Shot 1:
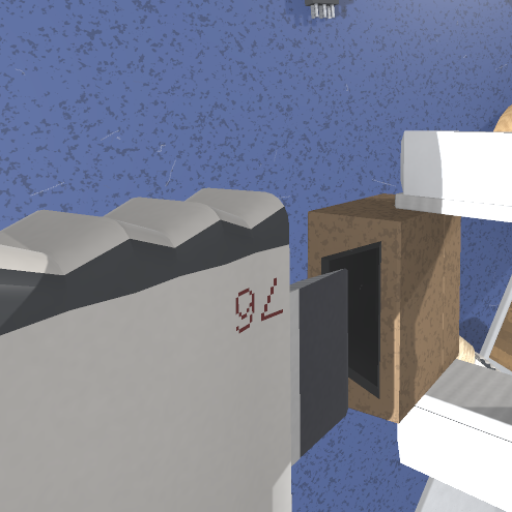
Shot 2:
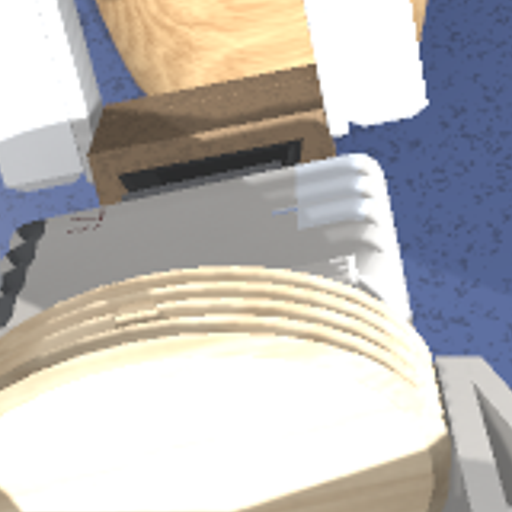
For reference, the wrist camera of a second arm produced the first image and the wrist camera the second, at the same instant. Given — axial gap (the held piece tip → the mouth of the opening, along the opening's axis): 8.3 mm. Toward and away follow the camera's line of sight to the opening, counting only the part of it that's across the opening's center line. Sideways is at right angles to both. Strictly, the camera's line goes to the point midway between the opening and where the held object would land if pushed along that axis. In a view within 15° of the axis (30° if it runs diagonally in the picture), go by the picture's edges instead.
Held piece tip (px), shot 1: (325, 334)
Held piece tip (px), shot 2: (209, 206)
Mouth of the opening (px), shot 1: (349, 314)
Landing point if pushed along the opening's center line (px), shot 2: (211, 184)
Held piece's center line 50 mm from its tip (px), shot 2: (189, 380)
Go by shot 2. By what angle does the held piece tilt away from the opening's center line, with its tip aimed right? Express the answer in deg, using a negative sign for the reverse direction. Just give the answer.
0
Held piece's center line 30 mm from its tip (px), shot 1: (81, 485)
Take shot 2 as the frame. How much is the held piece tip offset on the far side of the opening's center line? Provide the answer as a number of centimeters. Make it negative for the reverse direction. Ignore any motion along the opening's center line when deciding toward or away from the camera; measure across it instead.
-0.15
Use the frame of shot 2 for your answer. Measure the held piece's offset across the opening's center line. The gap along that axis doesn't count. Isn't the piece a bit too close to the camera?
Yes
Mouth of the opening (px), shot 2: (219, 197)
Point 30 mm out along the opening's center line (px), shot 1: (165, 425)
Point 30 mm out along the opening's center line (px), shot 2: (210, 285)
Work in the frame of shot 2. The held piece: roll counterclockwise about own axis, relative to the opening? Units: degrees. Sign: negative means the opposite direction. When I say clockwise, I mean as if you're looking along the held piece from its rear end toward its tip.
+1
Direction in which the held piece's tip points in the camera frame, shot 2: [-0.03, -0.43, 0.90]
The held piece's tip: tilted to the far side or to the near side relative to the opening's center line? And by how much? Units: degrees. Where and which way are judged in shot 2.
0°
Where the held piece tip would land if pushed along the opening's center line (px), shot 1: (359, 312)
